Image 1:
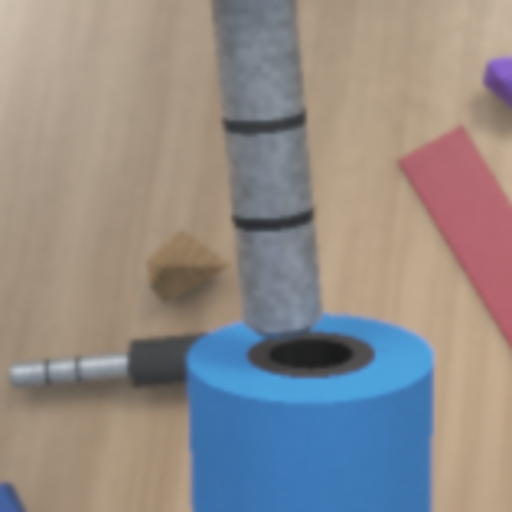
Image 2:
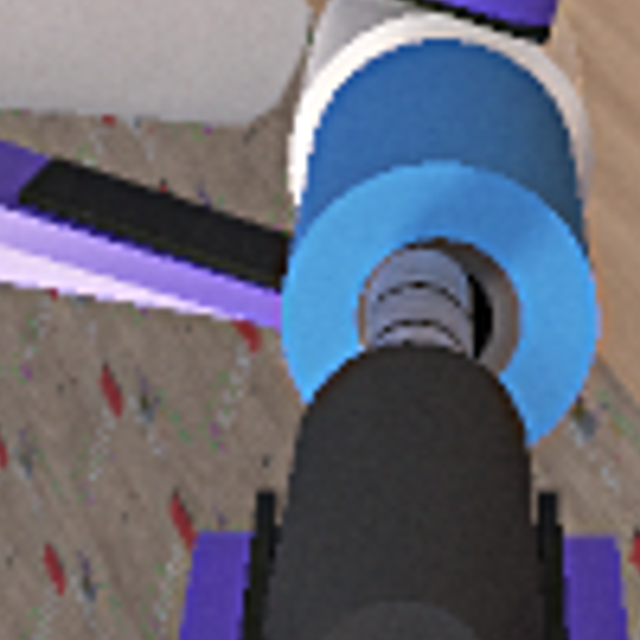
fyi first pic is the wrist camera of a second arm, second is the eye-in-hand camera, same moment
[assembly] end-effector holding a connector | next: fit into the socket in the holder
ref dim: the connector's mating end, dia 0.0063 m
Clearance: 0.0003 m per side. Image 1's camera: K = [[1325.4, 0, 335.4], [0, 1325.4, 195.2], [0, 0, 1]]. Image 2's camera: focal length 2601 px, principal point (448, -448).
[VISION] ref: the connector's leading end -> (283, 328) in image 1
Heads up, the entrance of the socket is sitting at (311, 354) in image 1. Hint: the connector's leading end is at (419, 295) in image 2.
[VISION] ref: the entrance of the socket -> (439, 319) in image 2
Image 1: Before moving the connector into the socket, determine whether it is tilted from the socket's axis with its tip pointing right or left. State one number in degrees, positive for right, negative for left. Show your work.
Tip at (283, 328)
20 mm back along its center line: (260, 79)
If it were straight, that would be at (281, 77)
The difference has a component of 20.4 px left
At about 13.31 px/mm, that's 20.4 / 13.31 = 1.5 mm
Its tail end leans asin(1.5 / 20) = 4° that way, so its tip points right
Final answer: +4

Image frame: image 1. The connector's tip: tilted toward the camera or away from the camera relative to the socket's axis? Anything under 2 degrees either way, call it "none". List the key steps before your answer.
If it were straight, the connector would be seen about 70° from end-on
It's seen about 69° from end-on
Its tail end leans 70 - 69 = 1° toward the camera, so its tip points away from the camera
Final answer: none

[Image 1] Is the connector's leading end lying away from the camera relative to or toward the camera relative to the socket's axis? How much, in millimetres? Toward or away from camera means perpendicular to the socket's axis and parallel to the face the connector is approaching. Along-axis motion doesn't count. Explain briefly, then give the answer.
Image 1: tip at (283, 328), socket at (311, 354)
Image 2: tip at (419, 295), socket at (439, 319)
Let g be the gap along the axis, d the offset away from image 1's camera, and s the offset to the right in image 1
s ≈ -2.2 mm
In image 1 it looks 2.0 mm out along the axis: 0.93 g + 0.36 d = 2.0
In image 2 it looks -1.2 mm across the axis (right is positive): 0.97 d - 0.24 s = -1.2
Solving: g = 2.8 mm, d = -1.8 mm
Final answer: 1.8 mm toward
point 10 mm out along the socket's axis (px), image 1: (310, 235)
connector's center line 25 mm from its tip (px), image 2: (413, 426)
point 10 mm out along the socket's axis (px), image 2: (438, 380)
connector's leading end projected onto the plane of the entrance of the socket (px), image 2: (420, 279)
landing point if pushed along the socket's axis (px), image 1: (284, 362)
